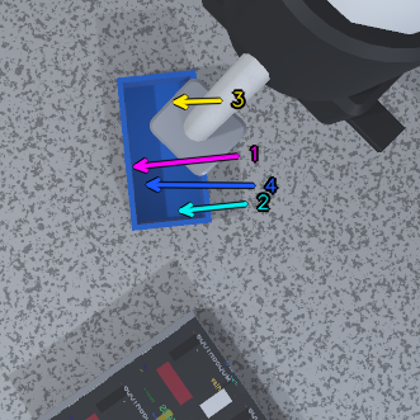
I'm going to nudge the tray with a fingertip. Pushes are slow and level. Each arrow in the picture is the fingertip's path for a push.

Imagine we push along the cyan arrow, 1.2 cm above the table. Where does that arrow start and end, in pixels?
From (245, 204) to (181, 210)

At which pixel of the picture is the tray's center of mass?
(163, 151)

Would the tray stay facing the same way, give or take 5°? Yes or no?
No
